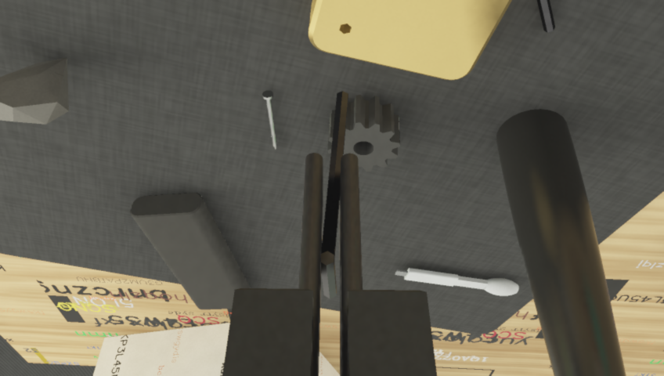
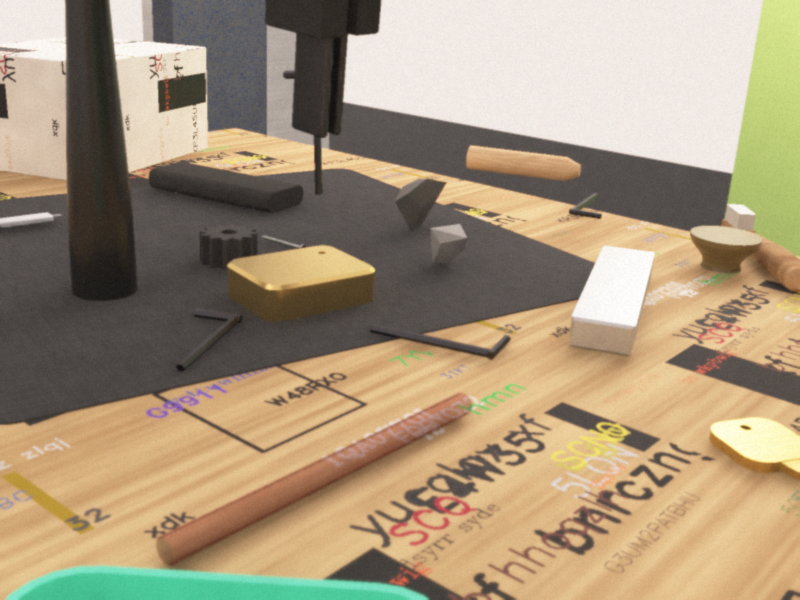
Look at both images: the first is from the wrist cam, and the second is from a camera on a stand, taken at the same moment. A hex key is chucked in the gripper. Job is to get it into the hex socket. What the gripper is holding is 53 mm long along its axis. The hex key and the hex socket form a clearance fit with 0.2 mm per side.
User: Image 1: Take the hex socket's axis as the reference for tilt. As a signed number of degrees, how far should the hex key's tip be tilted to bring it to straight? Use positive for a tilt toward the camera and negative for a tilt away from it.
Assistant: -5.8°
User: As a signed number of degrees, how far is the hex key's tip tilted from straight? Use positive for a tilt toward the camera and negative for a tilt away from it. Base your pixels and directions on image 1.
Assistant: +5.8°
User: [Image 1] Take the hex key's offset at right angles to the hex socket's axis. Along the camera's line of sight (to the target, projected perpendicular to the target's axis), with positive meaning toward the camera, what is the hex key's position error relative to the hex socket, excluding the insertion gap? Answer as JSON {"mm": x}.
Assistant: {"mm": -2.7}
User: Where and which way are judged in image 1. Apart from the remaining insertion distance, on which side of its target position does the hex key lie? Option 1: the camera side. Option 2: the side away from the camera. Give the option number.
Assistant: 2
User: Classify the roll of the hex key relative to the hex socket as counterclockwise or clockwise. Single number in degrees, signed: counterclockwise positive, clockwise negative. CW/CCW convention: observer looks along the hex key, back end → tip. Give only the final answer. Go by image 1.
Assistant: +15.9
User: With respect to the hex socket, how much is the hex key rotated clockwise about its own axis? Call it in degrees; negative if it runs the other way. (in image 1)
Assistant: -15.9
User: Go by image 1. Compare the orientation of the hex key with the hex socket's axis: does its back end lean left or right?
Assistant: Left
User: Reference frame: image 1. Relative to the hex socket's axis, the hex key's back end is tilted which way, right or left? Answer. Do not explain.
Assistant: Left
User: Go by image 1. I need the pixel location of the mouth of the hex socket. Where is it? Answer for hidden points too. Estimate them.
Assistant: (345, 28)
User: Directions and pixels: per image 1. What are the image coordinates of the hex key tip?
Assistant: (342, 94)
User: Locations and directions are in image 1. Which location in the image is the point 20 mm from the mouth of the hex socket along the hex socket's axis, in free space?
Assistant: (343, 72)
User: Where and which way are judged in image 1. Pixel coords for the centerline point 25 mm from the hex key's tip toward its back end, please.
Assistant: (335, 169)
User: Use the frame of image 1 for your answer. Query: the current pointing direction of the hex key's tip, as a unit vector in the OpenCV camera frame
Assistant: [0.08, -0.84, 0.54]
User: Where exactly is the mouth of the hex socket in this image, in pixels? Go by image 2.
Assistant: (322, 252)
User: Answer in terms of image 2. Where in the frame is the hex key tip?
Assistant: (318, 194)
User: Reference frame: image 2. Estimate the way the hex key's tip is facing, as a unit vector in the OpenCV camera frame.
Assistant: [0.00, 0.97, 0.26]
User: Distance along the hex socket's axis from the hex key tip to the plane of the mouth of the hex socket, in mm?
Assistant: 26.2 mm
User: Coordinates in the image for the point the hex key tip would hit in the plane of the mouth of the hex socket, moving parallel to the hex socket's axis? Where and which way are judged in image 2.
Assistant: (317, 251)
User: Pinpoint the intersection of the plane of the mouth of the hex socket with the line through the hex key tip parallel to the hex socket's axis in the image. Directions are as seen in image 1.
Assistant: (345, 36)
